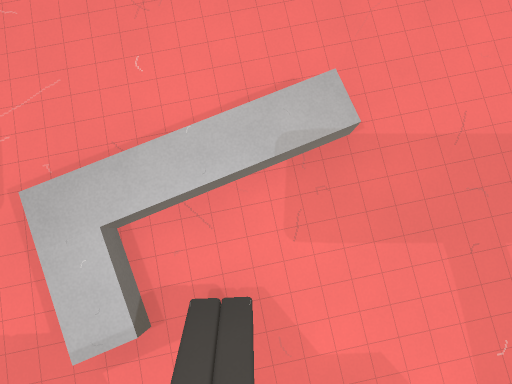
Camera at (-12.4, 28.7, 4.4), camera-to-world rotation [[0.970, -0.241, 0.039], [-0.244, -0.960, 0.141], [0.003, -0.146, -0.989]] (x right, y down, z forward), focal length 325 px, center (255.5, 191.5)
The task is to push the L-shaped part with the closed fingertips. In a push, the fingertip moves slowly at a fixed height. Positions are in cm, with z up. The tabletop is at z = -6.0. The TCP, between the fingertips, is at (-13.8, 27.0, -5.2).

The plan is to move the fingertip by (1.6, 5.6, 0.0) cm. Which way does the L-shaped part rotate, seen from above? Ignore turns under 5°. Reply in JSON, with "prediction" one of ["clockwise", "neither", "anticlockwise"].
{"prediction": "anticlockwise"}

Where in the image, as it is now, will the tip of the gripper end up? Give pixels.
(230, 115)

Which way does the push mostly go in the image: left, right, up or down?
up

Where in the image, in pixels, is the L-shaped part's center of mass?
(173, 191)
